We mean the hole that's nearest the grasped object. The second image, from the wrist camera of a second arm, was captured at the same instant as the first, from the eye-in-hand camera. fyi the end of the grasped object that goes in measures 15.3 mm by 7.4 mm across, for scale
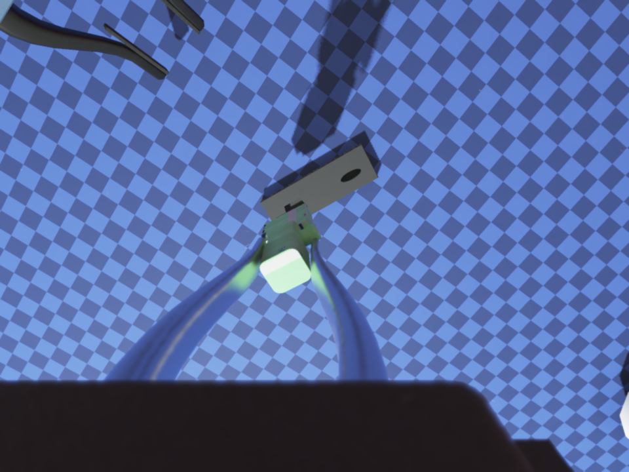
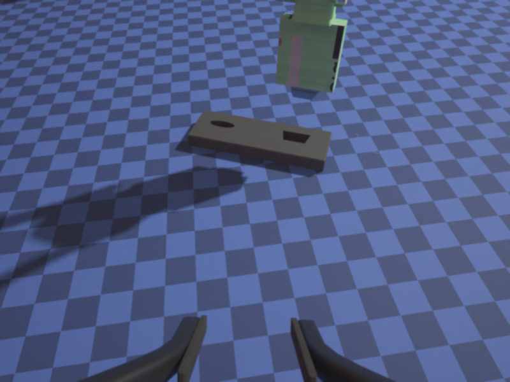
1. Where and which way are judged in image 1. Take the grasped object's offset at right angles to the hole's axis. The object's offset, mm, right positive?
-2.2 mm
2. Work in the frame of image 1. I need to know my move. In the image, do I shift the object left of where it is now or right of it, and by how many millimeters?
Right of it, 2.2 mm
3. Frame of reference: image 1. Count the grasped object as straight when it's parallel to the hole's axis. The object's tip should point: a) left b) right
b
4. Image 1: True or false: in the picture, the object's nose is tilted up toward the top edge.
True
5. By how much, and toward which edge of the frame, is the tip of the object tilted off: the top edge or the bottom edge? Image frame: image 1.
7° toward the top edge
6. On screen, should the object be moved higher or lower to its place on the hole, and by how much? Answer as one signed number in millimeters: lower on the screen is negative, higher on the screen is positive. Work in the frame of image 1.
+1.1 mm
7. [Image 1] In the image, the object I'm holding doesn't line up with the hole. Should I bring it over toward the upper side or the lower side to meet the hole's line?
upper
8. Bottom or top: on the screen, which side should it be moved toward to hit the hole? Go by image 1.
top
